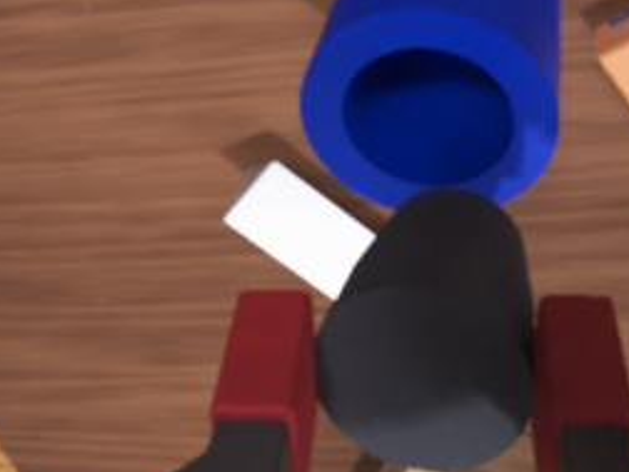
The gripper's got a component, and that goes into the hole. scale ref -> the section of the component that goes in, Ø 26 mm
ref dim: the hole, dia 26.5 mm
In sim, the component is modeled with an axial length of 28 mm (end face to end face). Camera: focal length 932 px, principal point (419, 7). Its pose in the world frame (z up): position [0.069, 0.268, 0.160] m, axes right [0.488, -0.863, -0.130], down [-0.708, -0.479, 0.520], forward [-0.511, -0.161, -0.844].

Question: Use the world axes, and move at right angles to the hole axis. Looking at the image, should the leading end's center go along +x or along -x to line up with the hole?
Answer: +x
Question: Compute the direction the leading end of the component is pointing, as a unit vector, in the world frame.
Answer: [-0.15, -0.15, -0.98]
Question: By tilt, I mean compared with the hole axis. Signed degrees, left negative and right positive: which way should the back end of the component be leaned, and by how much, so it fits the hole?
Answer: +4.5°
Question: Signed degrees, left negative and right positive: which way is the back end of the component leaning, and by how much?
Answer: -4.5°
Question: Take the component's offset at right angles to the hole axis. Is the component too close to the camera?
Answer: No.
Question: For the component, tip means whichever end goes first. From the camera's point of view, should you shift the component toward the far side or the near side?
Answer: The near side
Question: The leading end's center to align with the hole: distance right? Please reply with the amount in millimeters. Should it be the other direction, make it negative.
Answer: -7.1
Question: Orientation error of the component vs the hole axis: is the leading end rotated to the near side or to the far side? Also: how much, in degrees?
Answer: far side, 11.1°
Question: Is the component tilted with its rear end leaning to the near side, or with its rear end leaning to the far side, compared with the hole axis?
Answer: near side
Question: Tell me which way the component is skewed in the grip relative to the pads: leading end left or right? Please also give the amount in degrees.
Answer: right, 9.8°
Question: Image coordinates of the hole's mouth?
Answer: (427, 120)
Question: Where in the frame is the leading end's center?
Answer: (454, 250)
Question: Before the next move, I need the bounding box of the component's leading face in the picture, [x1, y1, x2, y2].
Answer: [384, 187, 524, 309]
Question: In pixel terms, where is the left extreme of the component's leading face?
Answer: (385, 234)
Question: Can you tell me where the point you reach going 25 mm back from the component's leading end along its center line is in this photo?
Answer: (423, 366)
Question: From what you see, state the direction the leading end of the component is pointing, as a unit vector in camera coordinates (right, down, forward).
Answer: [0.18, -0.33, 0.92]
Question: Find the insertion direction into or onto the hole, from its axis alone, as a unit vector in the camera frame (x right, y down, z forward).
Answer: [0.13, -0.52, 0.84]
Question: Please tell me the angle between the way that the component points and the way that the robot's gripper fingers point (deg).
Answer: 13.2°
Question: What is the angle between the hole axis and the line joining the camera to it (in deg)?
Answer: 39.0°
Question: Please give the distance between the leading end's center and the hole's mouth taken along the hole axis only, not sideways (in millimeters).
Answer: 11.7 mm
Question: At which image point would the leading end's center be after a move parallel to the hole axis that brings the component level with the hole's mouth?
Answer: (461, 195)
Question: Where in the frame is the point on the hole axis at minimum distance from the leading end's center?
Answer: (417, 171)
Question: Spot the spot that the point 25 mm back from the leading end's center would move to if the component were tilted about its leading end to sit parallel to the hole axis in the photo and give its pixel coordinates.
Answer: (434, 397)
